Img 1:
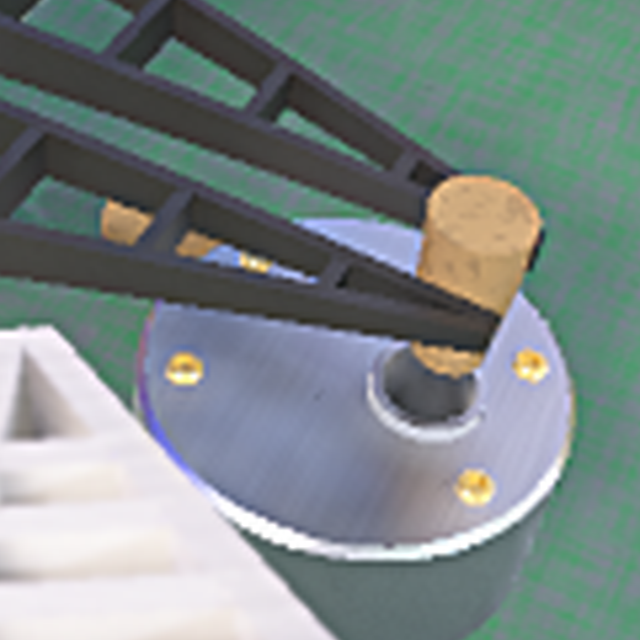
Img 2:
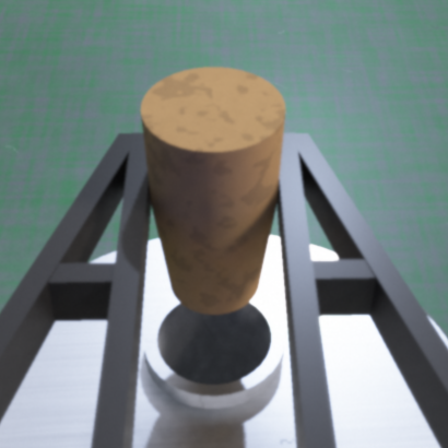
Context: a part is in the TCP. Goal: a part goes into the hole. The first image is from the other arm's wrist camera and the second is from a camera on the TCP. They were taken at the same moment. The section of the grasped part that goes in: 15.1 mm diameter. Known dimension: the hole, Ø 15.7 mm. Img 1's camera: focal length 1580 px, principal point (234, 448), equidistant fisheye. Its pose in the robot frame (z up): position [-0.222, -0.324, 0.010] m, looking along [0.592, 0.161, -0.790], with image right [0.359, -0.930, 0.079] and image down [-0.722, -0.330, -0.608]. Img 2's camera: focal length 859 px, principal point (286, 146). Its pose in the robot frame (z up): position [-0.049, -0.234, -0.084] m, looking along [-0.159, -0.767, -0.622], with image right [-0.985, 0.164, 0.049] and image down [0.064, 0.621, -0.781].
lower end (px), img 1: (448, 345)
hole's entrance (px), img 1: (429, 382)
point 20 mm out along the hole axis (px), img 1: (452, 296)
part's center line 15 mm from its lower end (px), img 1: (467, 278)
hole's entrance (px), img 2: (214, 336)
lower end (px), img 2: (215, 279)
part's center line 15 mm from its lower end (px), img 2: (214, 194)
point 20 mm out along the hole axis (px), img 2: (214, 231)
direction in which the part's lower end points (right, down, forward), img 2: [-0.05, 0.78, 0.62]
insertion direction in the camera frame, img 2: [-0.05, 0.78, 0.62]
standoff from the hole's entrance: 10 mm
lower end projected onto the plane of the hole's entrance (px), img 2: (215, 328)
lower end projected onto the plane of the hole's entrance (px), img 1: (437, 386)
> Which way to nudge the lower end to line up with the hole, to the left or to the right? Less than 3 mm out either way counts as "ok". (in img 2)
ok
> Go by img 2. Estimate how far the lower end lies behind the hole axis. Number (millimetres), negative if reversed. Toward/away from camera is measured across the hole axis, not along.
+1
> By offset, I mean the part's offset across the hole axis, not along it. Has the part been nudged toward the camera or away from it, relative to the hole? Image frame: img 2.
Away from it
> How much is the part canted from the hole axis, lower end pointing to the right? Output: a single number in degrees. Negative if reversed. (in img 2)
0
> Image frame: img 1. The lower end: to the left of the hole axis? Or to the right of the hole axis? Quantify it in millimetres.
1 mm right
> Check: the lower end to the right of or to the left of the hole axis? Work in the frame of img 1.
right
